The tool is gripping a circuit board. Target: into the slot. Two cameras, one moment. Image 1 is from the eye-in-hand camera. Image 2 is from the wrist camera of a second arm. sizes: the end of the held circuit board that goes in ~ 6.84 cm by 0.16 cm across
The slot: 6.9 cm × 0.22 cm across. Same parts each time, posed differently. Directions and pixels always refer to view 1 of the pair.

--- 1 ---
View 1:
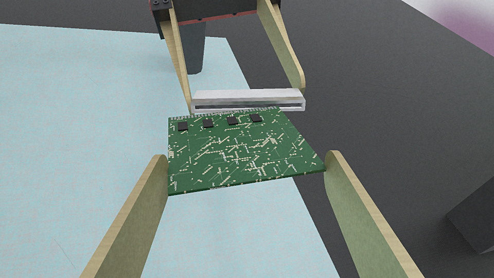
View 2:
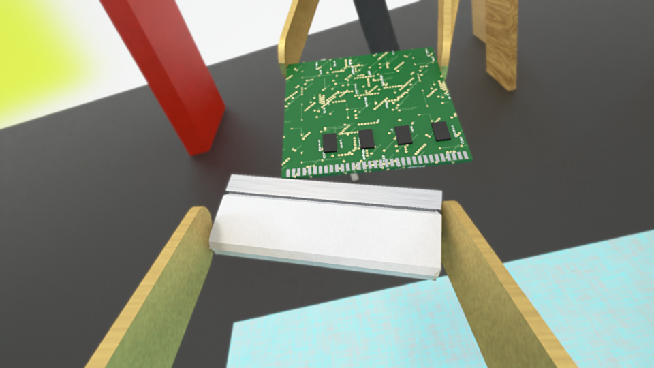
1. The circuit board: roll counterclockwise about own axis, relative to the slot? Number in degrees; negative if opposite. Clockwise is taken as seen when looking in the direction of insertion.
0

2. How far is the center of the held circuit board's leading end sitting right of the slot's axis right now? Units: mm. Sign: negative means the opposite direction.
-14.3

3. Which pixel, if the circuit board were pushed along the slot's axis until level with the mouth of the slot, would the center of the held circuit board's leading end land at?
(225, 107)

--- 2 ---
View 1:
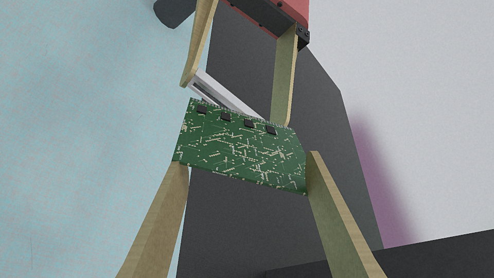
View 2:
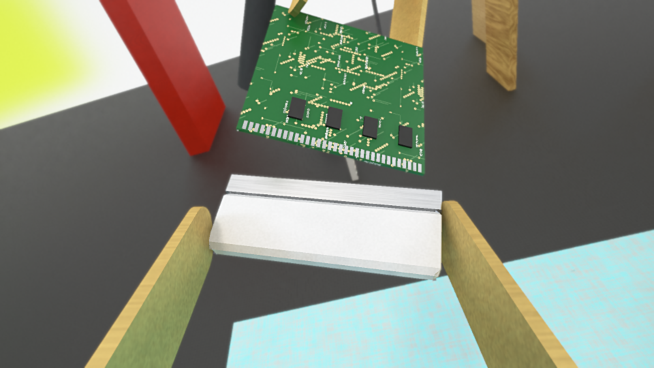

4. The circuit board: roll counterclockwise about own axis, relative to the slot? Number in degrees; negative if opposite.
21

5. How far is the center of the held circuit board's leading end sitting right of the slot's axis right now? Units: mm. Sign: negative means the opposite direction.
5.1

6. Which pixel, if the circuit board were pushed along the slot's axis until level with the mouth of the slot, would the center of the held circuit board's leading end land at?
(243, 108)

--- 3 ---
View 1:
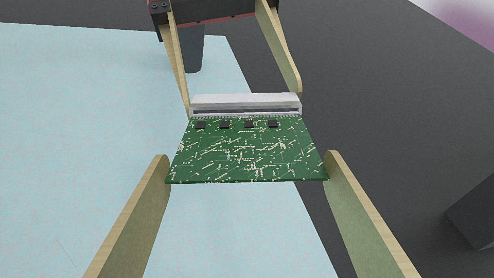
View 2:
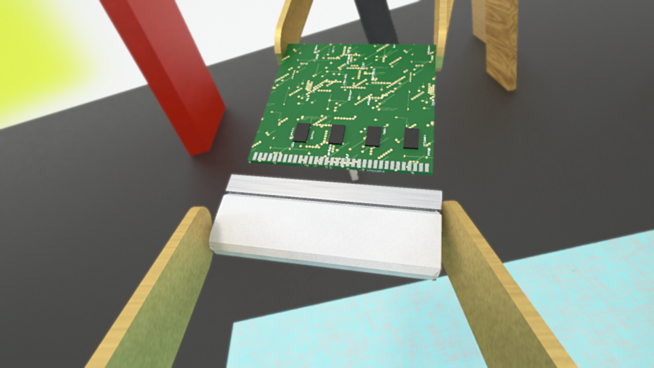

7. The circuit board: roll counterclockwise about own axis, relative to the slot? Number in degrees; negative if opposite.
0

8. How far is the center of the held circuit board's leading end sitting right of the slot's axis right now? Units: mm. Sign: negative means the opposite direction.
0.0

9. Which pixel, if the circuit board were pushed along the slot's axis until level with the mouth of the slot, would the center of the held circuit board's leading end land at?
(245, 111)

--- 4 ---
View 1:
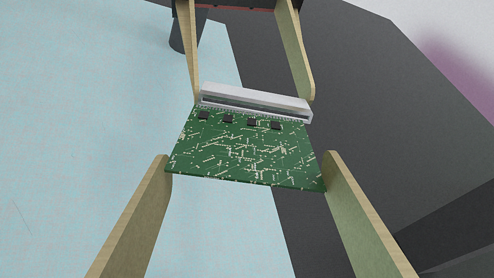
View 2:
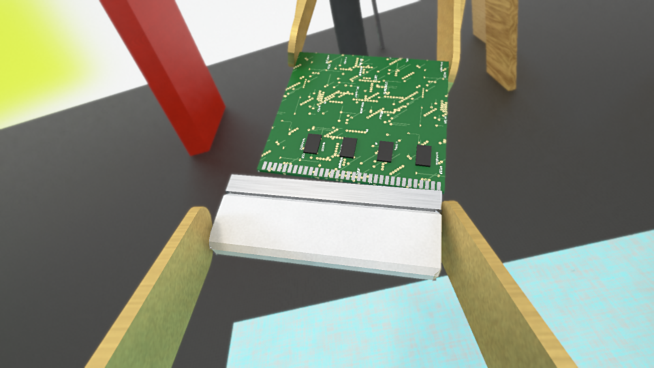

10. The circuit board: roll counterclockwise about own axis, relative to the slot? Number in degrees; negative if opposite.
2

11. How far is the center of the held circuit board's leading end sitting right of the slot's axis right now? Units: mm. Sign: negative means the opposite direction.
-4.8

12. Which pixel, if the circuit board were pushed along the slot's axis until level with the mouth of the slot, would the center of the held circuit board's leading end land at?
(248, 110)
